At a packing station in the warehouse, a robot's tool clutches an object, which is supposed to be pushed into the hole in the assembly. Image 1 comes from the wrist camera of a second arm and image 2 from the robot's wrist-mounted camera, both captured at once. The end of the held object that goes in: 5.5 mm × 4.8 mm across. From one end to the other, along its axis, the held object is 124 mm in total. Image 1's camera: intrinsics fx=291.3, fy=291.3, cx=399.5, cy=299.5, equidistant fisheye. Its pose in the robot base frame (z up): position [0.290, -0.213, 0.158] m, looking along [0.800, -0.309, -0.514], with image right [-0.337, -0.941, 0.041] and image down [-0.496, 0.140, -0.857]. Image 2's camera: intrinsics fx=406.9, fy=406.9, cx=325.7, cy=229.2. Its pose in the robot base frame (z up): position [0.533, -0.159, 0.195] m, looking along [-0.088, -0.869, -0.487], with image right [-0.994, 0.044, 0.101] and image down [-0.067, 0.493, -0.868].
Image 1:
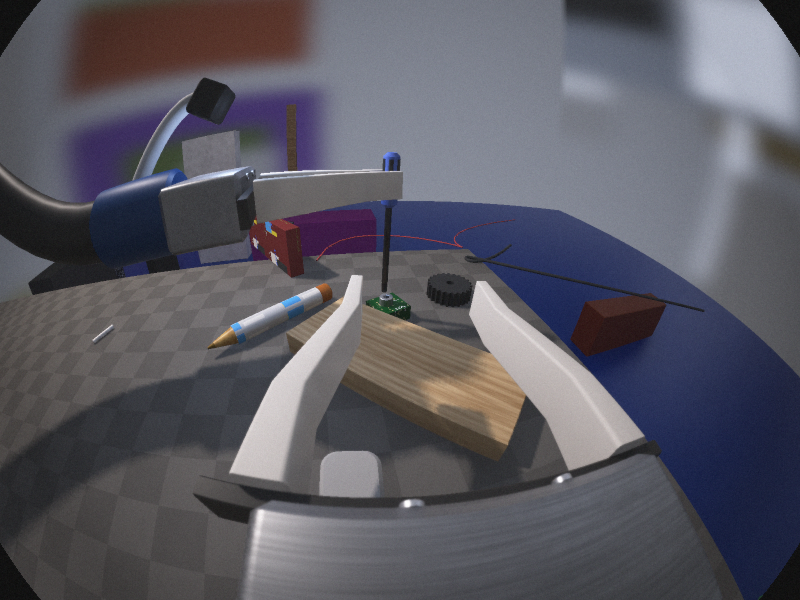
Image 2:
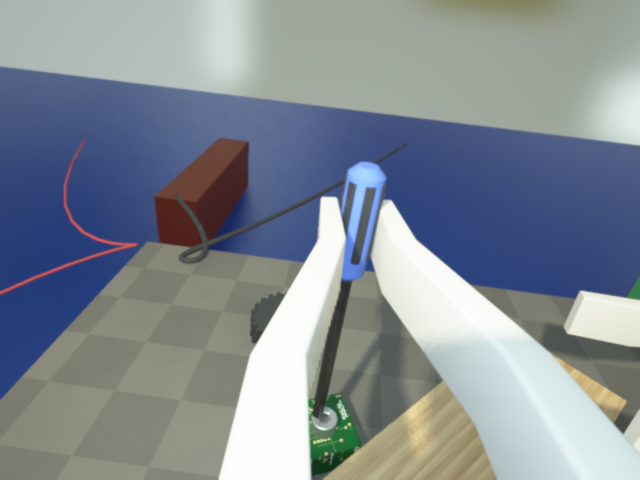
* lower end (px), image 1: (384, 291)
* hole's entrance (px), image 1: (386, 296)
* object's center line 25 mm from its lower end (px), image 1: (385, 267)
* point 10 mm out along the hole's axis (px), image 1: (386, 286)
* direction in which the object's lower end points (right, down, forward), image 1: [-0.07, 0.84, 0.55]
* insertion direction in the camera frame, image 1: [-0.04, 0.86, 0.51]
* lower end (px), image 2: (317, 414)
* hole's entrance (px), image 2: (324, 417)
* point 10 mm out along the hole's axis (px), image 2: (326, 403)
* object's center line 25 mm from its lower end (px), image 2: (325, 377)
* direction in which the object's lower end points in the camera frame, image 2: [-0.15, 0.87, 0.47]
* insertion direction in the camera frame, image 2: [-0.10, 0.87, 0.49]
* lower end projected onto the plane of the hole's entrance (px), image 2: (316, 418)
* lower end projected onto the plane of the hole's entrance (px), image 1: (384, 294)
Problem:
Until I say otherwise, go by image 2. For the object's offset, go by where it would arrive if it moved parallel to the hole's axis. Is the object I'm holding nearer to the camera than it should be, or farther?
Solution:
It's nearer than it should be.
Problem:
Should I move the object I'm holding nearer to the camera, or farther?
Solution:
I should move it farther.
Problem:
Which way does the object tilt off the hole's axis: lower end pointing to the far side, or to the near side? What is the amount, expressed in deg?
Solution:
1.3 degrees to the near side
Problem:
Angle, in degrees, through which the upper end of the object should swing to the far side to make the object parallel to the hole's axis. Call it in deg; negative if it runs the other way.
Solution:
-1.3
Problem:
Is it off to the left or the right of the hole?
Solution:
left
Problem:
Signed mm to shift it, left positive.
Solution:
-4 mm
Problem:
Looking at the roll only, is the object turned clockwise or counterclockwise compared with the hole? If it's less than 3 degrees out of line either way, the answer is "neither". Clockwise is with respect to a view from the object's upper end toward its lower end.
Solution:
clockwise
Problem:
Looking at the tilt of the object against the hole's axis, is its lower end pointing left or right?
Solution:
left
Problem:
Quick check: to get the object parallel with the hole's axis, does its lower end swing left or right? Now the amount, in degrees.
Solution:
2.5 degrees right
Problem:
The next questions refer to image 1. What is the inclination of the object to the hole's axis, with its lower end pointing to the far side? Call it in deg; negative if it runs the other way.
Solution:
2.2
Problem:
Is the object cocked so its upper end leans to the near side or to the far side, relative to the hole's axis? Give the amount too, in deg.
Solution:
2.2 degrees to the near side
